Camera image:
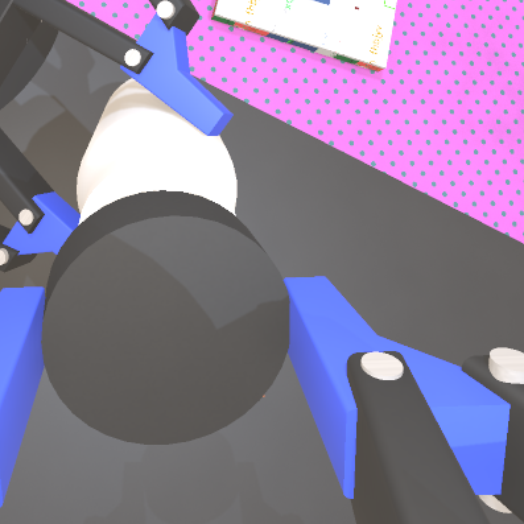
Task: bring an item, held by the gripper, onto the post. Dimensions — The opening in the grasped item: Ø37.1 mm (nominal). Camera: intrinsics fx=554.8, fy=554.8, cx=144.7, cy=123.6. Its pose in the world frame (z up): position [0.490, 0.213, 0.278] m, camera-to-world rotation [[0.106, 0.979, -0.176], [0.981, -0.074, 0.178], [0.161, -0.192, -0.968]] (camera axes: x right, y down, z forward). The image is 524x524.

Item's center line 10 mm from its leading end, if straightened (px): [159, 328]

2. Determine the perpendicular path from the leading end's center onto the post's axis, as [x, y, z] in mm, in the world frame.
[0.1, 0.1, 0.0]
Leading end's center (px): [158, 296]

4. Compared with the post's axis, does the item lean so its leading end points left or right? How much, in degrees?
Left, 7.3 deg
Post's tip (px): [158, 238]
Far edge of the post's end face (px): [159, 308]

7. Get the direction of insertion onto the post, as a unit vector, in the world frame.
[-0.38, 0.20, -0.90]
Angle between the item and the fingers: 7.3 deg
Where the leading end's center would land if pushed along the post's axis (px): [157, 237]
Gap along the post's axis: 25.2 mm
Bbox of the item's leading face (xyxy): [46, 190, 266, 394]

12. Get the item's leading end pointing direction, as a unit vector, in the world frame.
[-0.39, 0.07, -0.92]
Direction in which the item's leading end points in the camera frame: [-0.12, -0.21, 0.97]
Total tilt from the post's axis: 7.3 deg
